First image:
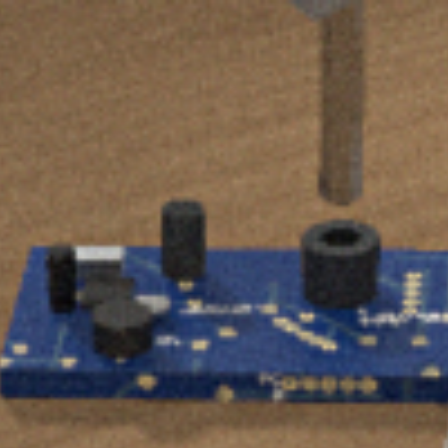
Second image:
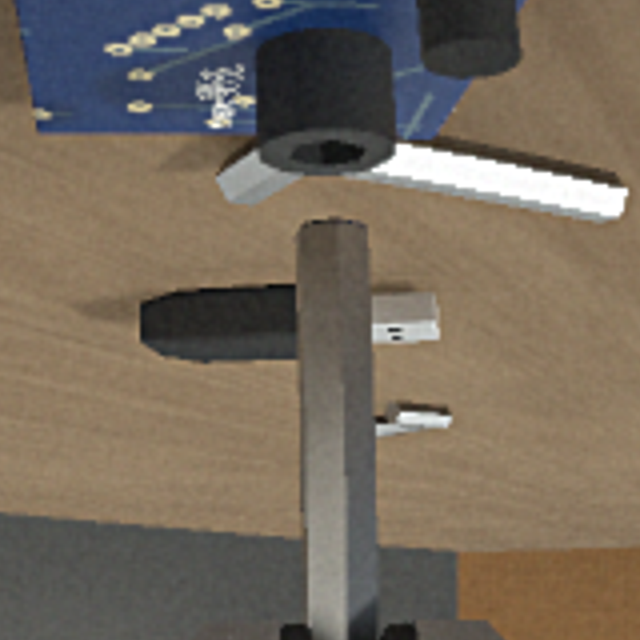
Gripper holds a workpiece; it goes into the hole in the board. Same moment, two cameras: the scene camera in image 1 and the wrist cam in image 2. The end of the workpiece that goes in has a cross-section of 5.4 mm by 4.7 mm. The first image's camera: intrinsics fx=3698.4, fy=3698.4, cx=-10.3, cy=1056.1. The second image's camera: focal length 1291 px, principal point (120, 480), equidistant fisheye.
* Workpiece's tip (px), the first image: (340, 197)
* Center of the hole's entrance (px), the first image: (340, 237)
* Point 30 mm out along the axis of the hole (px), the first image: (341, 6)
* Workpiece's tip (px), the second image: (330, 227)
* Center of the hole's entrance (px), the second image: (327, 153)
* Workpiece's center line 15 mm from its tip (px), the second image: (337, 445)
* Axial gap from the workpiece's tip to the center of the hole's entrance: 5 mm
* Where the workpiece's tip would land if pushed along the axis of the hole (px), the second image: (327, 153)
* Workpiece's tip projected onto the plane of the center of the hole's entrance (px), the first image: (340, 237)
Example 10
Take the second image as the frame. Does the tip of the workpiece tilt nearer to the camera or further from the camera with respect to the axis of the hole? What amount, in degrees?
1 deg nearer
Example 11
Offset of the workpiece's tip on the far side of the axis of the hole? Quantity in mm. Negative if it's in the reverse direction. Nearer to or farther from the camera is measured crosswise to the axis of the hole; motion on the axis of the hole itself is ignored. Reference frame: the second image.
0
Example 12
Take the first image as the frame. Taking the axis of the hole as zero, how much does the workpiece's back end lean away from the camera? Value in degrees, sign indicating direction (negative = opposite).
0
